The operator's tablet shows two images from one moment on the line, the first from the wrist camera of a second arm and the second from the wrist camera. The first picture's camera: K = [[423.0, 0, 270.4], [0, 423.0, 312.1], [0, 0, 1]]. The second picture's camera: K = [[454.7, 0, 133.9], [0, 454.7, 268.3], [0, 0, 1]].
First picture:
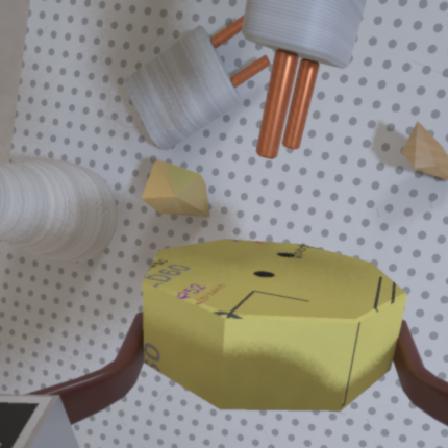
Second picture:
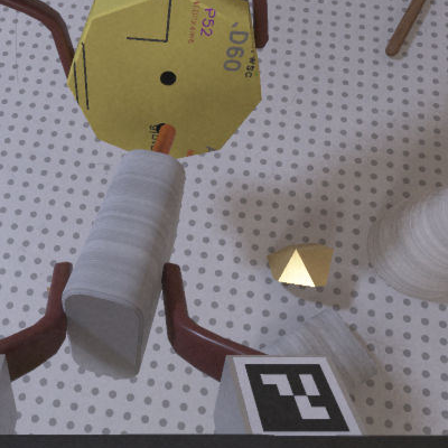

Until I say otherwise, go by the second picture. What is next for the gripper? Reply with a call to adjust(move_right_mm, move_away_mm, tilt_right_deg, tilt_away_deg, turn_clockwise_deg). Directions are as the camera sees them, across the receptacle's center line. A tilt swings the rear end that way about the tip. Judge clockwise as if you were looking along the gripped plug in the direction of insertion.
adjust(-1.3, 1.5, 9, 5, 0)

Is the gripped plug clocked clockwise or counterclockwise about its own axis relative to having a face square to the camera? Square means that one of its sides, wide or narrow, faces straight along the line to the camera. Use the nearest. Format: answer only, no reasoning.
Counterclockwise
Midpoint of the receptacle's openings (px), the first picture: (275, 263)
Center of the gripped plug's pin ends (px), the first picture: (279, 151)
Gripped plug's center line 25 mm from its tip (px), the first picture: (309, 13)
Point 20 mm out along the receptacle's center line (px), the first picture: (284, 177)
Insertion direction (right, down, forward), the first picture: [-0.09, 0.92, 0.38]
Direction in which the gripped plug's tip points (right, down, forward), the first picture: [-0.22, 0.84, 0.49]
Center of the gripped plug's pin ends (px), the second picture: (165, 159)
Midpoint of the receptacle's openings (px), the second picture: (165, 105)
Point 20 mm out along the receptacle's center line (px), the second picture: (161, 149)
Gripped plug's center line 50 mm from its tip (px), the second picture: (116, 302)
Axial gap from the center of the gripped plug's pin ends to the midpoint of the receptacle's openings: 25 mm
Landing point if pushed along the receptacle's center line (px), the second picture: (170, 101)
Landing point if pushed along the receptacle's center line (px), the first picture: (268, 264)

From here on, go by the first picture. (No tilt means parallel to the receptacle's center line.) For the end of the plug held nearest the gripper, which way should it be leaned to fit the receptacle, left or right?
left

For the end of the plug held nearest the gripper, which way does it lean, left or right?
right
